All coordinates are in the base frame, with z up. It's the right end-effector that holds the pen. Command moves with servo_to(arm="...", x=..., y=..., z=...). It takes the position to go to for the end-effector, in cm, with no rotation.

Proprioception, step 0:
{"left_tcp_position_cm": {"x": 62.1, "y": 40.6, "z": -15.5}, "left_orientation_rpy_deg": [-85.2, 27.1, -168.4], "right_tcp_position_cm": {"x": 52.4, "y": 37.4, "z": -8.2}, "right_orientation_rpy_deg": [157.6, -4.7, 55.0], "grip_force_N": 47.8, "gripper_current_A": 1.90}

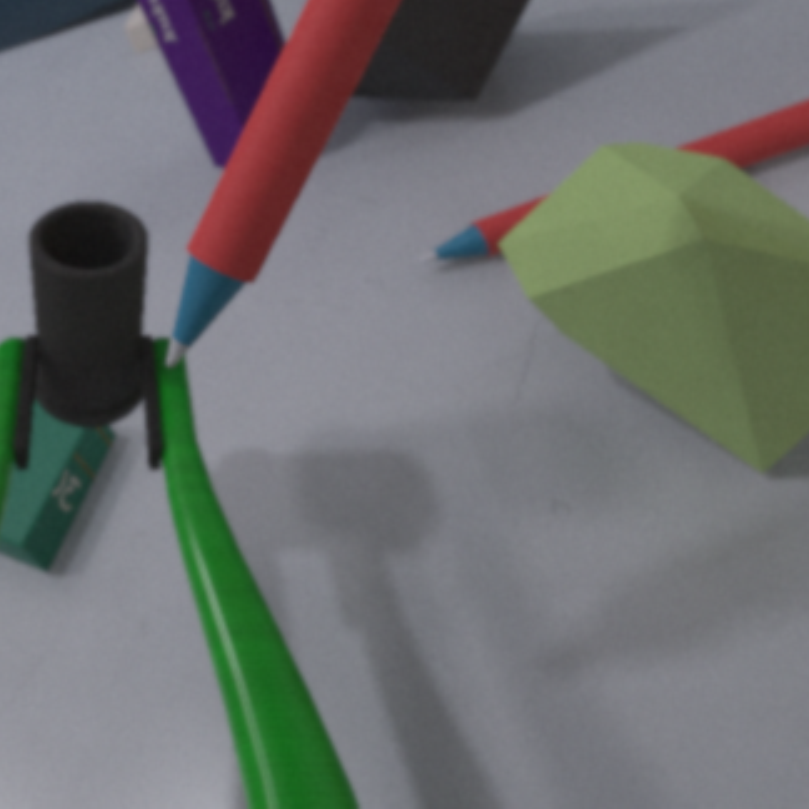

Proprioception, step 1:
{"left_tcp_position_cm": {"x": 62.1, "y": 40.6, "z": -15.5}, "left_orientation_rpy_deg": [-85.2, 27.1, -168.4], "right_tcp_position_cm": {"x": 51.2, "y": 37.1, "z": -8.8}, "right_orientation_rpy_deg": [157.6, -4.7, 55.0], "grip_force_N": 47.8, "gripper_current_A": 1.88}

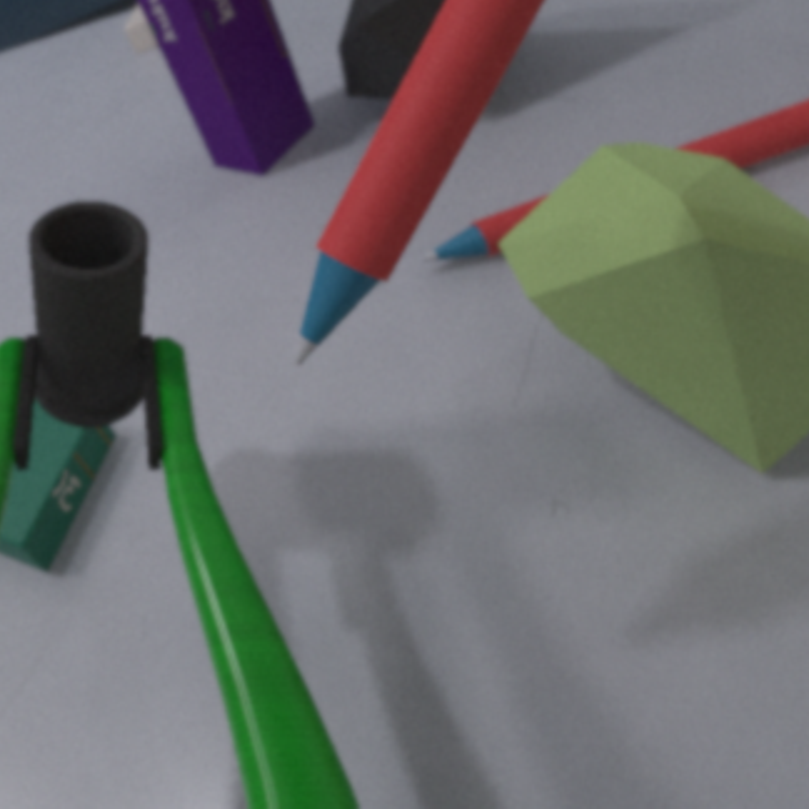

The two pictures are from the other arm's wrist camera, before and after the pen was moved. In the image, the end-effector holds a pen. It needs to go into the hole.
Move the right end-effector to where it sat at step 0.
servo_to(arm="right", x=52.4, y=37.4, z=-8.2)
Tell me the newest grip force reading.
47.8 N
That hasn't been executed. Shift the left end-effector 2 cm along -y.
servo_to(arm="left", x=62.1, y=38.6, z=-15.5)
